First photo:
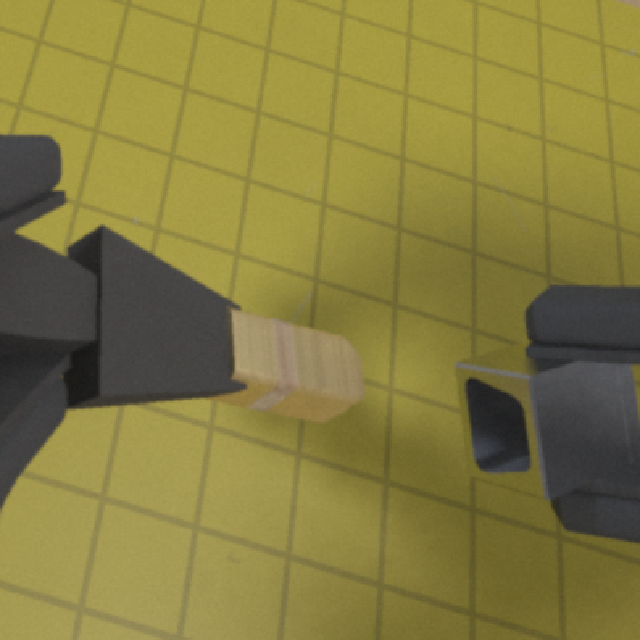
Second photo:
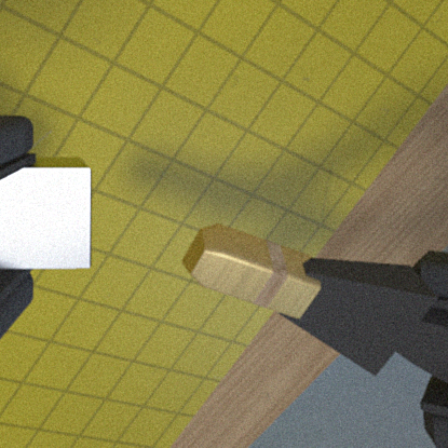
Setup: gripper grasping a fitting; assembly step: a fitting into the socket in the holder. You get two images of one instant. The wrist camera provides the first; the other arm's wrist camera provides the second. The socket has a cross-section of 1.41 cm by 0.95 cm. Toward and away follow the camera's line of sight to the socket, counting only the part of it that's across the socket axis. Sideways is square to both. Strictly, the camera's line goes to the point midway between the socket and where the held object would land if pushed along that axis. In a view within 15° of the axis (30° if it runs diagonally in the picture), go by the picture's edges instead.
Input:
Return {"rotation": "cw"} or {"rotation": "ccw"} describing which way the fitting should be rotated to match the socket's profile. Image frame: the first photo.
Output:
{"rotation": "cw"}

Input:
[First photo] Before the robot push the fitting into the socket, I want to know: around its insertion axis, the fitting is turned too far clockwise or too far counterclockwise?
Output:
Too far counterclockwise

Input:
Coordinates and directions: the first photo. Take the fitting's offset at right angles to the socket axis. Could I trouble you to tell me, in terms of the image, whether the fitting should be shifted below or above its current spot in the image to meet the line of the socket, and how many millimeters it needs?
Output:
Below, 12.5 mm

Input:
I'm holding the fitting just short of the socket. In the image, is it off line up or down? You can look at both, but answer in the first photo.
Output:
up

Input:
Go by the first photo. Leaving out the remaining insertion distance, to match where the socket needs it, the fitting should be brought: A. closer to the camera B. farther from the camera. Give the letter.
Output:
A

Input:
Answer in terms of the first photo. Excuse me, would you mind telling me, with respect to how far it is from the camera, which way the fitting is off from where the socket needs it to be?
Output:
Too far from the camera

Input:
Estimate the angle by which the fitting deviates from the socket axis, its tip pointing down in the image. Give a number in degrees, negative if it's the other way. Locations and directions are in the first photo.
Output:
+20

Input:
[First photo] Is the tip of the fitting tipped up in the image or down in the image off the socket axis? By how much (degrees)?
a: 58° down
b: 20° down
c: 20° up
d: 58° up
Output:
b
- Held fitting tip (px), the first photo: [348, 378]
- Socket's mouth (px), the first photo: [497, 429]
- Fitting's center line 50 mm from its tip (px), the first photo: [48, 307]
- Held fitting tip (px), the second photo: [194, 253]
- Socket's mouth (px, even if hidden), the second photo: [86, 209]
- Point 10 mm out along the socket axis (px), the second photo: [140, 209]
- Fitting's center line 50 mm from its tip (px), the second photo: [413, 327]
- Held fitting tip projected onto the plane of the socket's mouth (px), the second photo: [82, 253]
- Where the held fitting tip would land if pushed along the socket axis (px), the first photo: [447, 350]

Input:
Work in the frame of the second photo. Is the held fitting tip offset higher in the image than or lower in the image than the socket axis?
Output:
Lower

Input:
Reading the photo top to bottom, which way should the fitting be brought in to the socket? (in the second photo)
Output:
Toward the top
